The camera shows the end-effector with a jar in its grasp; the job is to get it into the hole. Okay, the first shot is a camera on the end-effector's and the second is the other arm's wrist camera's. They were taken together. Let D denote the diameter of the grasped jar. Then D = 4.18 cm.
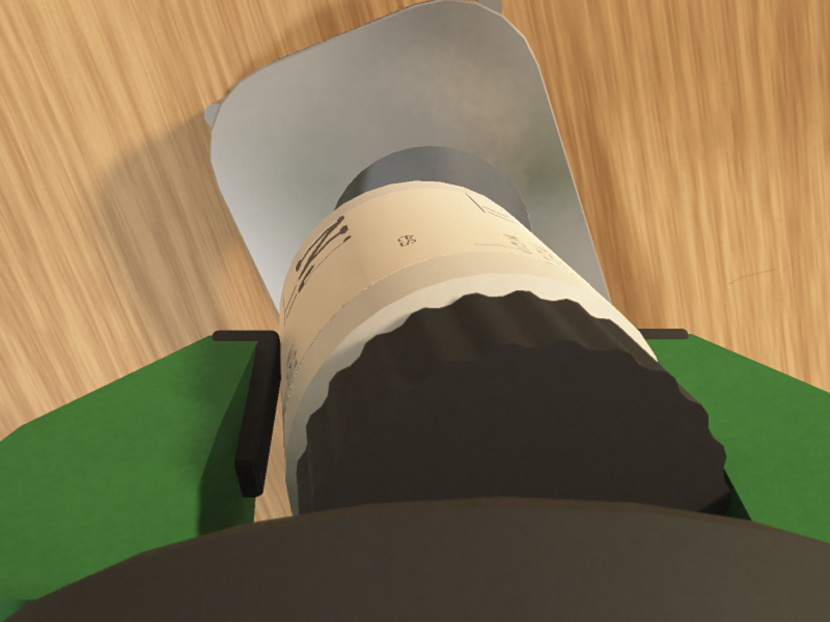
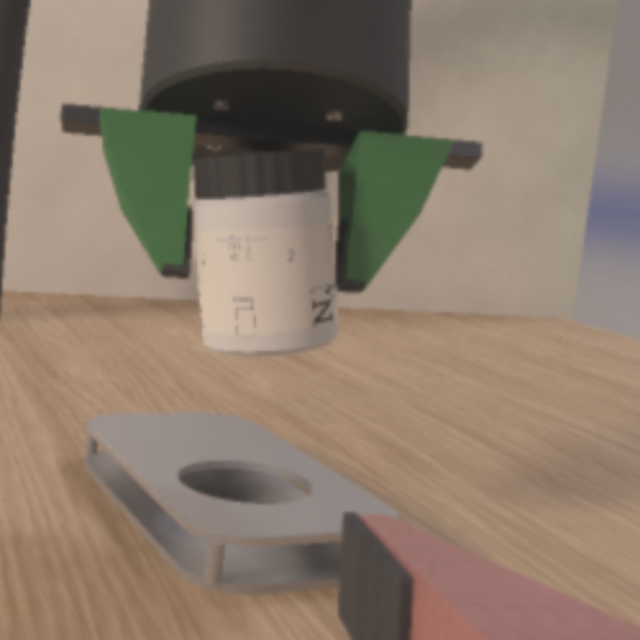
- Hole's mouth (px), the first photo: [430, 249]
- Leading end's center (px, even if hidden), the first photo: [414, 310]
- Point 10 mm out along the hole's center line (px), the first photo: [431, 264]
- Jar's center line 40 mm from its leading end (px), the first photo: [475, 440]
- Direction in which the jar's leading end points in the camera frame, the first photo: [-0.17, -0.36, 0.92]
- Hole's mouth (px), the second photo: [245, 480]
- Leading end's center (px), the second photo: [271, 343]
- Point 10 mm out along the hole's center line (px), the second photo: [248, 450]
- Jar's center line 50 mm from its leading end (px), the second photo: [259, 181]
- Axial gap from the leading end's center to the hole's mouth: 4.58 cm
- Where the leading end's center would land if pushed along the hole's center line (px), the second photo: [256, 486]
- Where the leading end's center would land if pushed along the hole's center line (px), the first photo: [414, 228]
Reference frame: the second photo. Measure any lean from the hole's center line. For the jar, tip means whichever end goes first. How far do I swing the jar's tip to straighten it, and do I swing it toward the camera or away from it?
2°, toward the camera
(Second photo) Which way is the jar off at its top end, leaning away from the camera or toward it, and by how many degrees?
Toward the camera, 2°
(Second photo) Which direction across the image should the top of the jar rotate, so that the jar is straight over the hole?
Right
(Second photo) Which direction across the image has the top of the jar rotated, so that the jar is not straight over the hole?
Left
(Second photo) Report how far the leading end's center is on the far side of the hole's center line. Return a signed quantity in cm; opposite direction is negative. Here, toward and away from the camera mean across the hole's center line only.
-0.41
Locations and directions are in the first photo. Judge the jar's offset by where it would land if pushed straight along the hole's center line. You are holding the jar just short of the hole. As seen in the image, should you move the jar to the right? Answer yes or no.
Yes
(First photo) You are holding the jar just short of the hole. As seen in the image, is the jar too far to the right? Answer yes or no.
No
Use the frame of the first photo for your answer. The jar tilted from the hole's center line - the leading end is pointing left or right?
Left
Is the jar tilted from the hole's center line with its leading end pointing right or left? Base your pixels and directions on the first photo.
Left
